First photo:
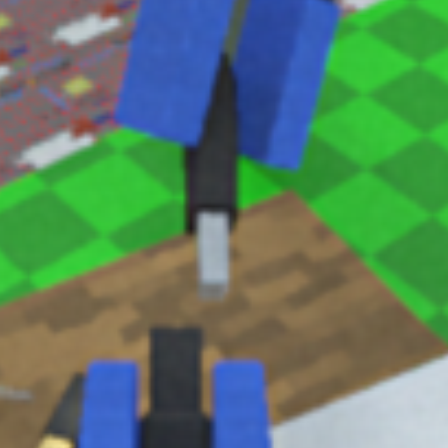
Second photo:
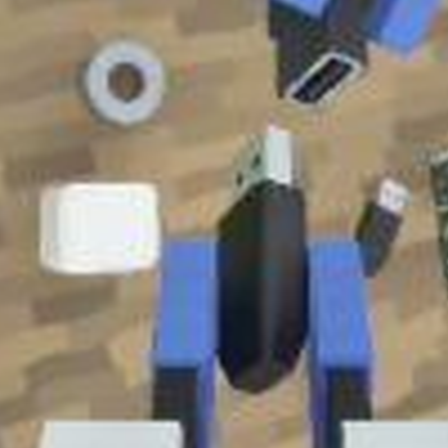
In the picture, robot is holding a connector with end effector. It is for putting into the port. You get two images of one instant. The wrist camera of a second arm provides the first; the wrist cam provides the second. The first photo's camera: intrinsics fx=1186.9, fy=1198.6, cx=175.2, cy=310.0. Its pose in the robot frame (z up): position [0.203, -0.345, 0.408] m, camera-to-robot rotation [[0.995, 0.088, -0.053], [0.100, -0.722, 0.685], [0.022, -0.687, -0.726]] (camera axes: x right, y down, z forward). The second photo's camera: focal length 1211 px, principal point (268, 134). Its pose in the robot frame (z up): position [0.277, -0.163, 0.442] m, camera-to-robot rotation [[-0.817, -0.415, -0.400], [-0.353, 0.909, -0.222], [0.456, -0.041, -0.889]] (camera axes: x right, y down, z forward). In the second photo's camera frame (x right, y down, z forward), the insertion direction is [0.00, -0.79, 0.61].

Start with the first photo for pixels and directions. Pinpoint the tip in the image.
(212, 292)
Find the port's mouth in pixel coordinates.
(176, 335)
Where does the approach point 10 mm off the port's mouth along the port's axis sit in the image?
(177, 274)
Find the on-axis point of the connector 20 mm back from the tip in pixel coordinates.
(210, 178)
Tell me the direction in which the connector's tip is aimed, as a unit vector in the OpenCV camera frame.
[0.01, 0.97, -0.23]
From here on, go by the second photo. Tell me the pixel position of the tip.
(259, 146)
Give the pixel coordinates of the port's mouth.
(322, 81)
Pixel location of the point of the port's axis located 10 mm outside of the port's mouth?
(323, 129)
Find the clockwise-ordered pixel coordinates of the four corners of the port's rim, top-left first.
(288, 96), (332, 56), (356, 66), (312, 106)
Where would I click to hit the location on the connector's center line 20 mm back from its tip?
(260, 251)
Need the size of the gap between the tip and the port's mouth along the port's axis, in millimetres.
9.5
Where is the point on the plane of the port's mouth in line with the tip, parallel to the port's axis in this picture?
(259, 101)
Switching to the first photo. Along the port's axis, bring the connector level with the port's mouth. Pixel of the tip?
(212, 347)
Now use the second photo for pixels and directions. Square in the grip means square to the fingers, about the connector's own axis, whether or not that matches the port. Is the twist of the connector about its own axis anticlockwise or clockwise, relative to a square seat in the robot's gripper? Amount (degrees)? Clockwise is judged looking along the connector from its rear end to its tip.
30° clockwise
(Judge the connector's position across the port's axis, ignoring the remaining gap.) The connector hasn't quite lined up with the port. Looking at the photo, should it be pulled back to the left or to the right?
It should be pulled back to the right.
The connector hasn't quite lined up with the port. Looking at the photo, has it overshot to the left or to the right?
It has overshot to the left.
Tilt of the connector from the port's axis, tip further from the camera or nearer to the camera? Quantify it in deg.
1° nearer
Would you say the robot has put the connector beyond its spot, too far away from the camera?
Yes
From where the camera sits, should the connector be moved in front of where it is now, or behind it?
in front
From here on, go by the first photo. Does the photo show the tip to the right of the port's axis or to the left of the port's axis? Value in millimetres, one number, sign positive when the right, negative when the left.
5.7
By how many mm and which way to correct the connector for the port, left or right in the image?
5.7 mm left
